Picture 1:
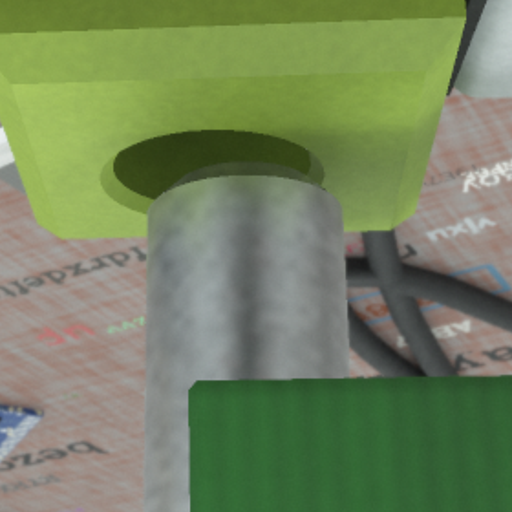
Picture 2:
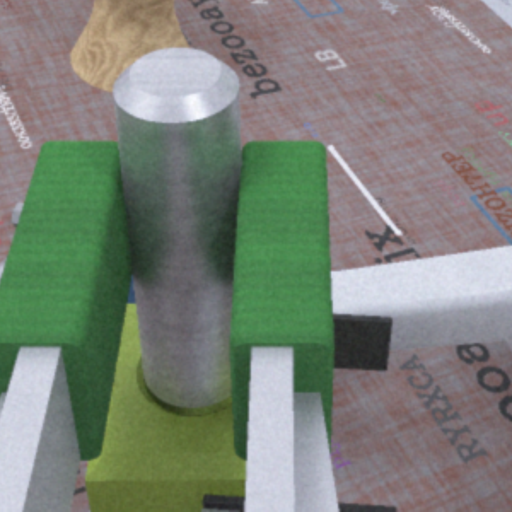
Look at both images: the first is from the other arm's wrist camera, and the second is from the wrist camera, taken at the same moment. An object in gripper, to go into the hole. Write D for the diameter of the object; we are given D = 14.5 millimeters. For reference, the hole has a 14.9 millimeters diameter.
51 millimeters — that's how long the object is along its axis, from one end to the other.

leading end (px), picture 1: [244, 191]
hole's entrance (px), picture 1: [211, 179]
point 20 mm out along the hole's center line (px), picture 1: [217, 441]
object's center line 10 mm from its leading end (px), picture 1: [246, 318]
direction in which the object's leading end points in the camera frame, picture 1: [0.01, -0.91, 0.41]
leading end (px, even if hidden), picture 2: [196, 376]
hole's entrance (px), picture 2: [195, 368]
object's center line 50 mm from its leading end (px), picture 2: [175, 76]
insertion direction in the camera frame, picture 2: [0.00, 0.82, 0.58]
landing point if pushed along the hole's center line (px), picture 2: [196, 381]
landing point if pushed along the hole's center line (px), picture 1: [243, 176]
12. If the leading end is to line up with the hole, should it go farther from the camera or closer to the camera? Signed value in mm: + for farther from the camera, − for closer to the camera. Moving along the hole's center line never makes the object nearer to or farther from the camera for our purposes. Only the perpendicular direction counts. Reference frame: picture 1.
0.3
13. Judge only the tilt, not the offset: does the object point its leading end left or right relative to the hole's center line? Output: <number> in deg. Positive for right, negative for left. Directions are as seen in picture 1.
1
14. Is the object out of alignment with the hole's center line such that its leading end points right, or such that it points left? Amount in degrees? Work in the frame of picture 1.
right, 1°
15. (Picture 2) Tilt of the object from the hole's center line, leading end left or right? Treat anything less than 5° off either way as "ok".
ok
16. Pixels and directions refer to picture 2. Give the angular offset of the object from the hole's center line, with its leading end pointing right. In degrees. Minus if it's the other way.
0
